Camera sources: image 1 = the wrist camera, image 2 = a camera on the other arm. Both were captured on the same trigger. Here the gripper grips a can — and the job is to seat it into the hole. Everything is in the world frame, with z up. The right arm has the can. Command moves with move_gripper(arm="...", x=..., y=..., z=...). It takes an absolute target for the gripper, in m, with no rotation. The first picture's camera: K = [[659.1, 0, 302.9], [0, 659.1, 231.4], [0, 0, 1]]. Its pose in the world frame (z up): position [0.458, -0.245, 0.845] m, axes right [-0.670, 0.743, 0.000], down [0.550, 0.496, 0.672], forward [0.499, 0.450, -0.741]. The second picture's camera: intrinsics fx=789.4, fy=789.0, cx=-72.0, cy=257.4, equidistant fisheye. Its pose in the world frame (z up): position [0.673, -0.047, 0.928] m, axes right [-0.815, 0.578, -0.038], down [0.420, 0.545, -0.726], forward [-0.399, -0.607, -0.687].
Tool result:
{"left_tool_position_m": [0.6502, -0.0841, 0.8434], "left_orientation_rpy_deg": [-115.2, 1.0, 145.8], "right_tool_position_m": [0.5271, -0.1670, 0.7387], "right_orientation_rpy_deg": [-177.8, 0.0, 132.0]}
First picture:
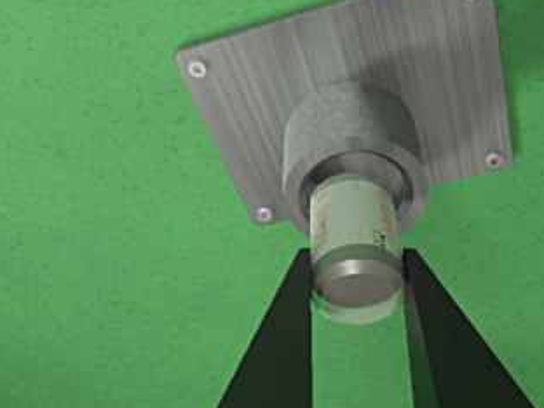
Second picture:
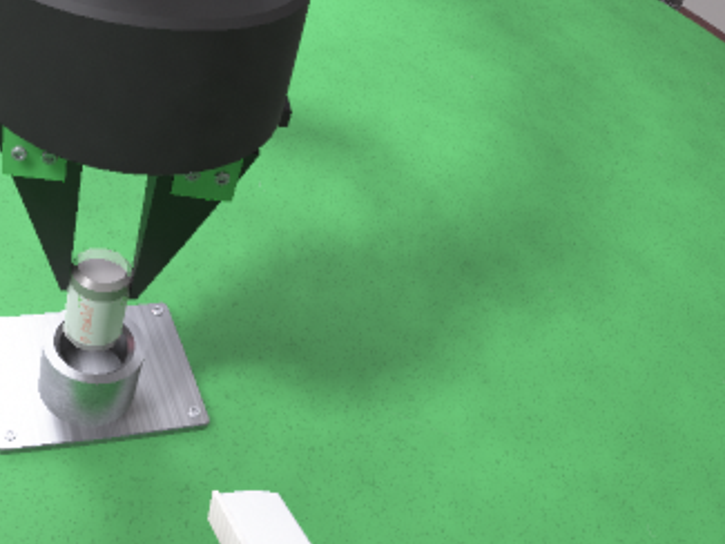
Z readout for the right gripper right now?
0.7387 m
